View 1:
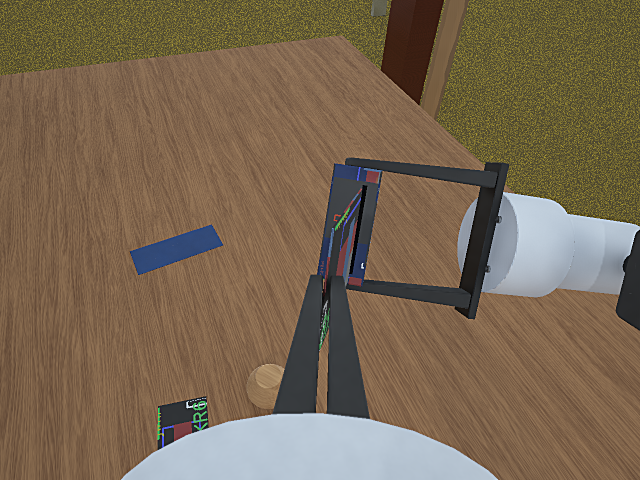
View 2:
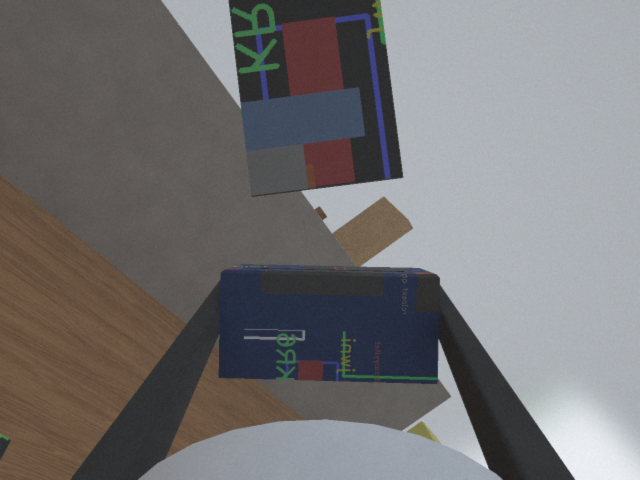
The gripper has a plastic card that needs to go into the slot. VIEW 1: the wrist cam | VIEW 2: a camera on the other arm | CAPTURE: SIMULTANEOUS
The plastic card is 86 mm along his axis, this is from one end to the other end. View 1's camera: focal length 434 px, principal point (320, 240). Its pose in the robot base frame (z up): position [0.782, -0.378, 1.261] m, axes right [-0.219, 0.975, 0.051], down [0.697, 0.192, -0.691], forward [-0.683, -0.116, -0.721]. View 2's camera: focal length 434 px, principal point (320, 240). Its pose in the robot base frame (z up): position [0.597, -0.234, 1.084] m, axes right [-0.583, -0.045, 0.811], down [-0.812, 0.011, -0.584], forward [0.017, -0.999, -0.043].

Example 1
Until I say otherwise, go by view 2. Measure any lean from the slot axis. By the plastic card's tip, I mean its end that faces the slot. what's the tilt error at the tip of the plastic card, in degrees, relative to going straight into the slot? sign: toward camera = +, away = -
+3°
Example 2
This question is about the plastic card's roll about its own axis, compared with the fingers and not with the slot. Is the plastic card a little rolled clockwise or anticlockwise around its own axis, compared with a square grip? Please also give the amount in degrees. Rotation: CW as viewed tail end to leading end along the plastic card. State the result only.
5 degrees clockwise
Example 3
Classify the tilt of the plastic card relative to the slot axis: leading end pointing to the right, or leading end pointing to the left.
Right
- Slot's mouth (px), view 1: (357, 230)
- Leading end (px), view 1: (354, 236)
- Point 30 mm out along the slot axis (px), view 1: (354, 237)
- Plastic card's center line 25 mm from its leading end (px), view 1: (347, 249)
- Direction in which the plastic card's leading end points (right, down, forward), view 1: [0.21, -0.27, 0.94]
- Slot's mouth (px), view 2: (324, 269)
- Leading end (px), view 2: (327, 187)
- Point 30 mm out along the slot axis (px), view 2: (326, 185)
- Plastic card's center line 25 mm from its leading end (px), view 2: (318, 118)
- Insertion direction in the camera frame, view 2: [-0.02, 1.00, 0.01]
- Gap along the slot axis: 29.1 mm
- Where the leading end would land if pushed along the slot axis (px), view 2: (325, 269)
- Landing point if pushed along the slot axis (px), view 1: (357, 230)
